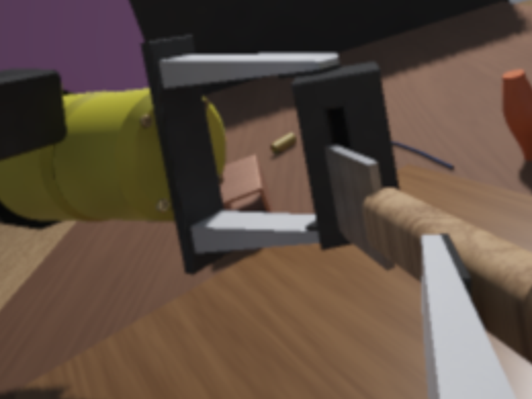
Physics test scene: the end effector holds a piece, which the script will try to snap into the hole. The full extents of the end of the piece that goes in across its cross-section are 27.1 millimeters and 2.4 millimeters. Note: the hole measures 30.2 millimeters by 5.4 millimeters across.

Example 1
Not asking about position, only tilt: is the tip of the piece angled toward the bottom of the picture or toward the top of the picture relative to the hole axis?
down
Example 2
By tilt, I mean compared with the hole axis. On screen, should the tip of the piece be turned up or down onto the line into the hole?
up
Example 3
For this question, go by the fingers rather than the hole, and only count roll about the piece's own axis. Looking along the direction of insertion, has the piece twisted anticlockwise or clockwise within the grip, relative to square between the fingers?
anticlockwise
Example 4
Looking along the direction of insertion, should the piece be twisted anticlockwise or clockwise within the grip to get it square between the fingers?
clockwise
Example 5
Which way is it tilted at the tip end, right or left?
left
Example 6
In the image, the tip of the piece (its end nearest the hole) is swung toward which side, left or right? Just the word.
left
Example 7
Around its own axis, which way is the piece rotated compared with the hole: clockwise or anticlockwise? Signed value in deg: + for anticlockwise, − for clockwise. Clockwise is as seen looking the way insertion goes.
0
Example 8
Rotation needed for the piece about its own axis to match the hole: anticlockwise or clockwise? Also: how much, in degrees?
0°
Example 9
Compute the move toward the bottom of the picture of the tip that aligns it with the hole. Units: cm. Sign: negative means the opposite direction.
-0.83
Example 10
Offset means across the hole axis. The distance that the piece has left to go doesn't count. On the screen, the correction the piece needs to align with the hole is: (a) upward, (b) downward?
(a) upward
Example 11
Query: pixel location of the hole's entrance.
x=342, y=155
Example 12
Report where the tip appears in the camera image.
x=333, y=187
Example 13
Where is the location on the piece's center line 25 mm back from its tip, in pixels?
x=364, y=206
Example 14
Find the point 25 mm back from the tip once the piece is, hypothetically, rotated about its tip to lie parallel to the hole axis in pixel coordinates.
x=332, y=215
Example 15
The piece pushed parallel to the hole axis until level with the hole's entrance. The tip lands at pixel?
x=334, y=182
